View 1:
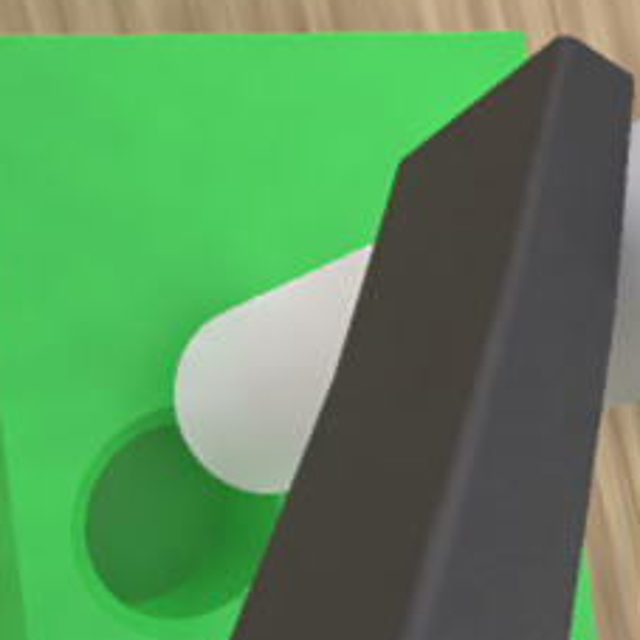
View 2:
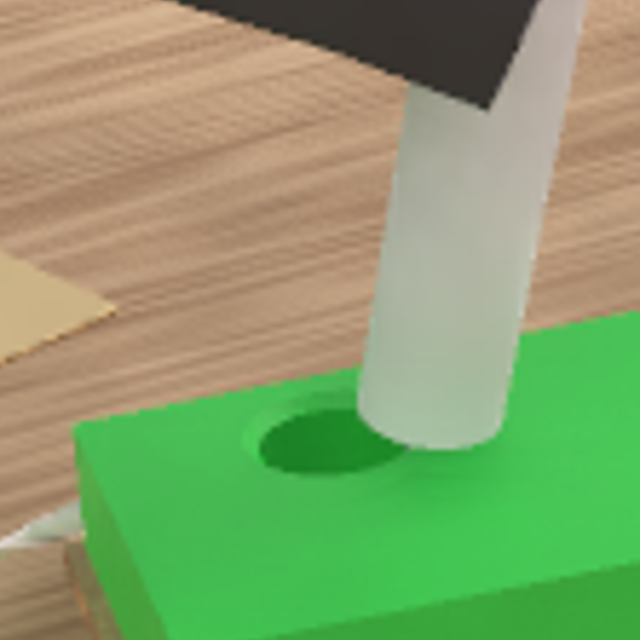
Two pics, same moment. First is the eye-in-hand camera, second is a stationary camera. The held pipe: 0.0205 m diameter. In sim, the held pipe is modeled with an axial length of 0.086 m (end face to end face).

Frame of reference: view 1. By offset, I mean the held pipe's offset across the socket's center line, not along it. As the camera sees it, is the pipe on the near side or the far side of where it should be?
the far side

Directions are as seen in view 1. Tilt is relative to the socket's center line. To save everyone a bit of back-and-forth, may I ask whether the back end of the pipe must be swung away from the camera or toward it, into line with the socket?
Toward

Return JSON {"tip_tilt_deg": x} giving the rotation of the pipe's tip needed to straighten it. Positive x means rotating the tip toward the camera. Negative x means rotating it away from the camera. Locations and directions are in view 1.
{"tip_tilt_deg": -2.8}

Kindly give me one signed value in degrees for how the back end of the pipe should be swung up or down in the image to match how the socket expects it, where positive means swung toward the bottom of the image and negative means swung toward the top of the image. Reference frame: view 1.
+10.0°

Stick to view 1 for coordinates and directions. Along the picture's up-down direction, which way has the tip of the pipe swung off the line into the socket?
Downward

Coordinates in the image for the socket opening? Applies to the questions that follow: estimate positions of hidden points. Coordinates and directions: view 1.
(191, 521)

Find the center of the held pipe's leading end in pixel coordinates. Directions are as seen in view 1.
(265, 398)

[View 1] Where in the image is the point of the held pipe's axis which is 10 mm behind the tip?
(309, 382)

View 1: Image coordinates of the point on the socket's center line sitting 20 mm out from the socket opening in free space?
(265, 534)

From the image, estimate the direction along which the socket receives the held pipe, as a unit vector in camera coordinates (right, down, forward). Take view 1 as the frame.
[-0.60, 0.07, 0.80]

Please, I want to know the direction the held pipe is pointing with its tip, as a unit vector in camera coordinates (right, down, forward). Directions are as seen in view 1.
[-0.64, 0.23, 0.73]

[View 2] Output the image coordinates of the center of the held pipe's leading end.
(429, 410)

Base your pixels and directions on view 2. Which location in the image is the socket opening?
(331, 432)

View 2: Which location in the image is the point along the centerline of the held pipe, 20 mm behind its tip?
(452, 283)

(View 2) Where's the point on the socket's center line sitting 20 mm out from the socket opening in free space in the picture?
(325, 305)

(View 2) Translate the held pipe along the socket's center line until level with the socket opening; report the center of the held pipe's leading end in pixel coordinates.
(429, 440)

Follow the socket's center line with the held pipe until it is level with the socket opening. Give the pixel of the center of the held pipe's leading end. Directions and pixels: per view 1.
(248, 398)
